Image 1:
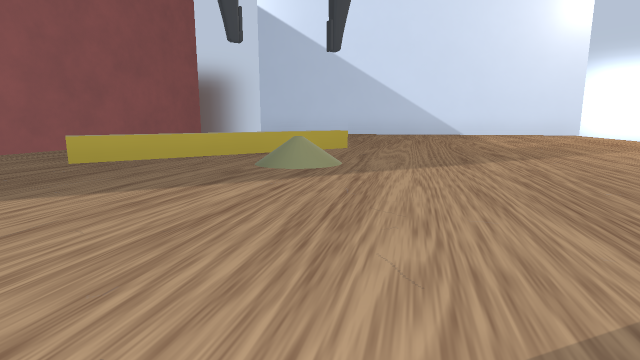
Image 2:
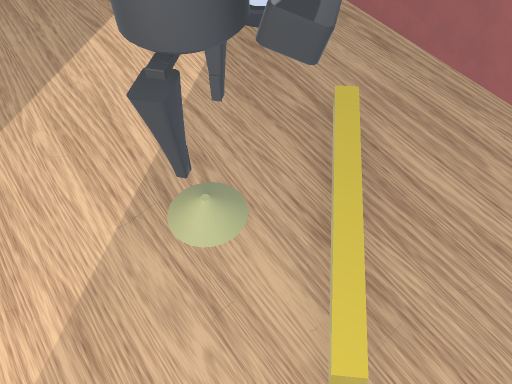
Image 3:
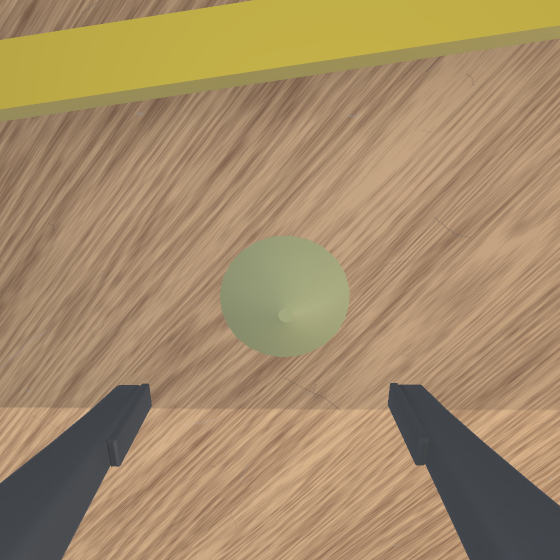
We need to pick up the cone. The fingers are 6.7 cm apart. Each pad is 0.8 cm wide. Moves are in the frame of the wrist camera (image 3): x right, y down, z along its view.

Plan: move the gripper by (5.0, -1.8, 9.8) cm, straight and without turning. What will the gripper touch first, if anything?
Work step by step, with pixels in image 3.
Path of the gripper's tip: (270, 393) to (364, 304)
Height above the table: 8.5 cm to -1.4 cm
After 7.6 cm, a finger hits the cone at (273, 316).
Answer: The cone
